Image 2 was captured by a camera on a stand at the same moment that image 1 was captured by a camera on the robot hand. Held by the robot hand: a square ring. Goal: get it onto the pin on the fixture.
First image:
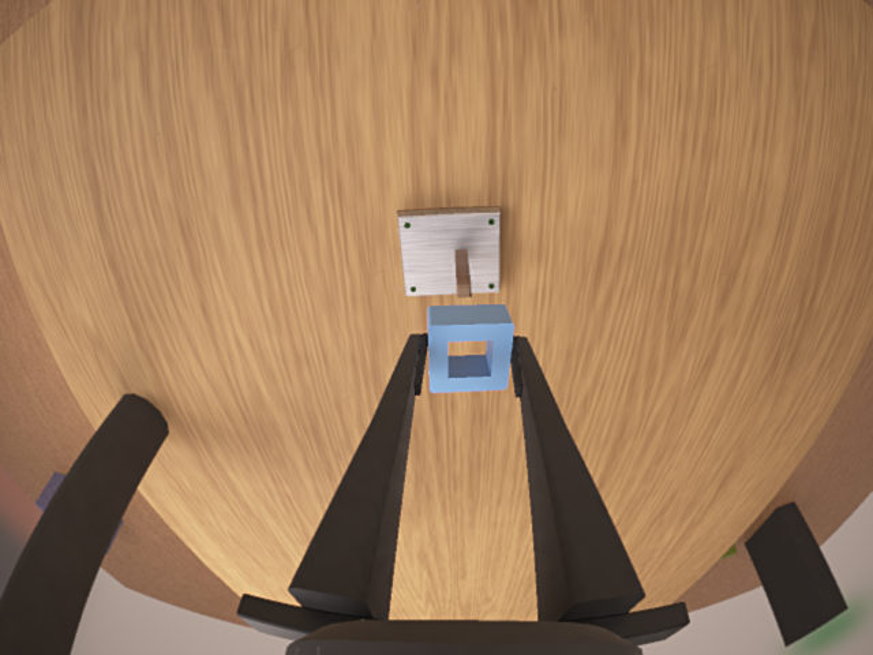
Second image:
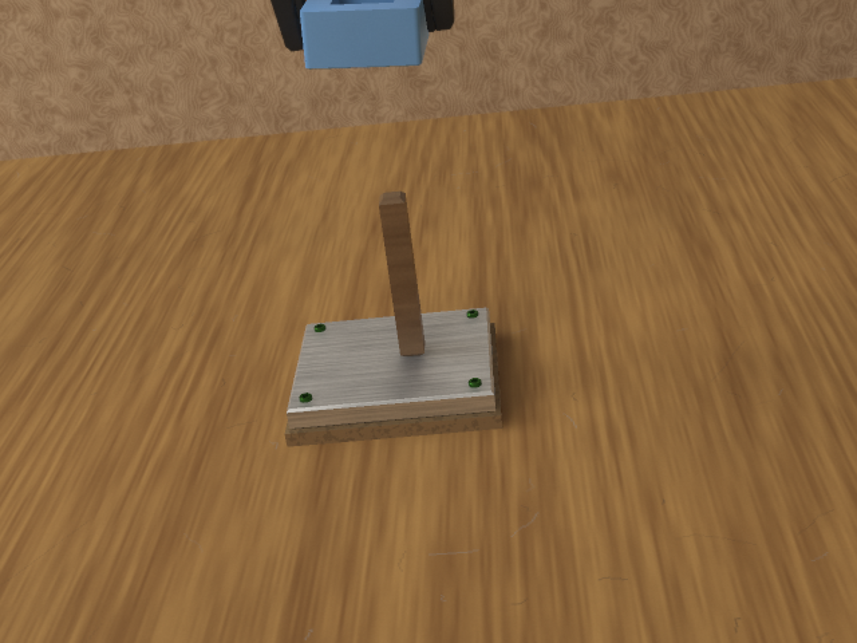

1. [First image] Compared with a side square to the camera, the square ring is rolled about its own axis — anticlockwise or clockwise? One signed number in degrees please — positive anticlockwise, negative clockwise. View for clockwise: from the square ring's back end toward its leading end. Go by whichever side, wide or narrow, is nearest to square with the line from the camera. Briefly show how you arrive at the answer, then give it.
Across its leading end, its midline runs from (428, 339) to (503, 336)
Square to the camera, that would run from (428, 345) to (503, 331)
So it's rolled about 10° clockwise
=> -10

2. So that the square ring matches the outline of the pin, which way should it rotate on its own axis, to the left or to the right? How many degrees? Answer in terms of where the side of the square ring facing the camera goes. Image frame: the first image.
left, 3°

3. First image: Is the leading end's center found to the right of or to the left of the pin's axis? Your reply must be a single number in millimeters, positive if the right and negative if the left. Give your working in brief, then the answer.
Leading end at (466, 338), pin at (464, 292)
Gap along the axis ≈ 43.2 mm
Pushed straight on, it lands at (462, 291)
Its miss has a component of 1.4 px to the left
Scale that way ≈ 1.97 px/mm
Offset = 1.4 / 1.97 = 0.7 mm
=> -0.7

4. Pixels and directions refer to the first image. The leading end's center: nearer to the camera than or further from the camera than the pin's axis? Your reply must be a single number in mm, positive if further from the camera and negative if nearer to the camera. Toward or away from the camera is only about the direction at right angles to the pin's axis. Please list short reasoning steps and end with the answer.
The first image: leading end at (466, 338), pin at (464, 292)
The second image: leading end at (369, 51), pin at (391, 195)
Let g be the gap along the axis, d the offset away from the first image's camera, and s the offset to the right in the first image
s ≈ -0.7 mm
In the first image it looks 19.0 mm out along the axis: 0.45 g + 0.89 d = 19.0
In the second image it looks 40.3 mm out along the axis: 0.93 g - 0.37 d - 0.02 s = 40.3
Solving: g = 43.1 mm, d = -0.5 mm
=> -0.5
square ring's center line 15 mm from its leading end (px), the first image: (470, 359)
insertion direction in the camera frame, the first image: [0.00, -0.53, 0.85]
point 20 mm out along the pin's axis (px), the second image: (382, 130)
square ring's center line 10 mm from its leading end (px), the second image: (366, 15)
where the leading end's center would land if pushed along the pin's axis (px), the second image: (389, 194)
